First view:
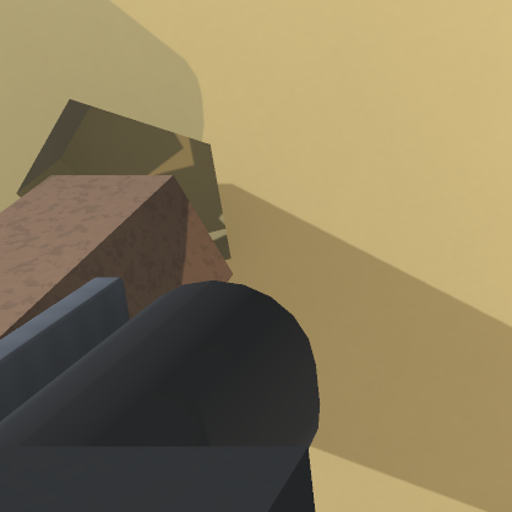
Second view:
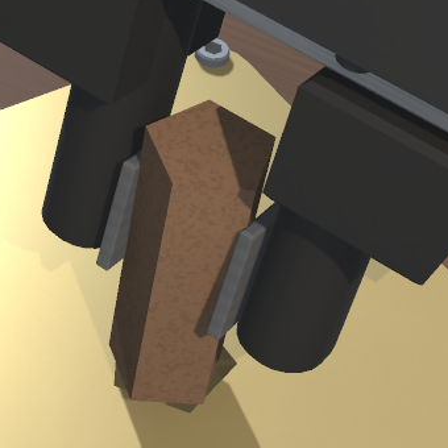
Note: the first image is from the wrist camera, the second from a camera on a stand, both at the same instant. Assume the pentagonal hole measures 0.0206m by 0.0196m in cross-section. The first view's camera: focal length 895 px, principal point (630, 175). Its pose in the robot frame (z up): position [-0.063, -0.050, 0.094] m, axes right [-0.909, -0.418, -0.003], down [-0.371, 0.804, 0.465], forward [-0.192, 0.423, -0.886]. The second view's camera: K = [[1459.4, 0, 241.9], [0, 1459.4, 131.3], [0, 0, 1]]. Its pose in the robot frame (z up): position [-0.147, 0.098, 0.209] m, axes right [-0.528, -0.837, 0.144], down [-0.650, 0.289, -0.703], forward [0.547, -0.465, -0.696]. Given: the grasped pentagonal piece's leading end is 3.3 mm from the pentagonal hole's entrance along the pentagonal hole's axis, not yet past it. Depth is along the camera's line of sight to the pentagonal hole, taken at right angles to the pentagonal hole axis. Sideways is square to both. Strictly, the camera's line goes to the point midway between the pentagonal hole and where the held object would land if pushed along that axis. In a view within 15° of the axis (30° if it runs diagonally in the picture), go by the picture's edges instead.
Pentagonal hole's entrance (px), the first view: (129, 199)
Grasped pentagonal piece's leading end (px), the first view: (132, 247)
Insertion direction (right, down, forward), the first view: [0.00, -0.46, 0.89]
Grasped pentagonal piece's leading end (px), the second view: (165, 362)
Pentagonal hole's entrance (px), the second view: (170, 357)
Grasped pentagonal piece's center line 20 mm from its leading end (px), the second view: (183, 279)
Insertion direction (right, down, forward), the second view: [-0.14, 0.70, 0.70]
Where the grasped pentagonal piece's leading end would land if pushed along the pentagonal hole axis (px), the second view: (163, 374)
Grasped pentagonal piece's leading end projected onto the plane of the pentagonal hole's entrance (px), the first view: (149, 229)

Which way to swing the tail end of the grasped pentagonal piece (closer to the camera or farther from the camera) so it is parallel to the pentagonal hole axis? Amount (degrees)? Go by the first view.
2 degrees farther

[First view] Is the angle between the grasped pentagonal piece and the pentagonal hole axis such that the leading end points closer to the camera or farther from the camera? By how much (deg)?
2 degrees farther

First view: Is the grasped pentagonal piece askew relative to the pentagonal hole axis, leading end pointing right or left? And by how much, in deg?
2 degrees right

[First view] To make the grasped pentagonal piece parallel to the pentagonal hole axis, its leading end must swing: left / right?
Left

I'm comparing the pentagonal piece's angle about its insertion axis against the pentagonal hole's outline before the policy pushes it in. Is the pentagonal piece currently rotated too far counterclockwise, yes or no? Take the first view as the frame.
Yes.

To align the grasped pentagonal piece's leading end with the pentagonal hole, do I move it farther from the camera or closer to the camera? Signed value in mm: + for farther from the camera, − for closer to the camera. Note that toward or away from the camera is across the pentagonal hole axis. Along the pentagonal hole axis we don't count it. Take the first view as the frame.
-1.6

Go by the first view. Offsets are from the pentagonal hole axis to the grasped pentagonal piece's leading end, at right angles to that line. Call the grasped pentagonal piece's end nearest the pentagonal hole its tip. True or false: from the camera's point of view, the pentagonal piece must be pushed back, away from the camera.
False

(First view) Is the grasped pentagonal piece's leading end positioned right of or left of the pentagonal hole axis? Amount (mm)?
3.2 mm right

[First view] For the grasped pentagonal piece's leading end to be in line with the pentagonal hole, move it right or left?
Left

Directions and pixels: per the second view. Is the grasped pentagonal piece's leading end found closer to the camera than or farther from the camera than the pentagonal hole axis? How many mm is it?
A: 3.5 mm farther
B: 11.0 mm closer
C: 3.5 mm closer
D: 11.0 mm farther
C

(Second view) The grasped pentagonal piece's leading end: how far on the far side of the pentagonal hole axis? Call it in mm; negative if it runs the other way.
-3.5
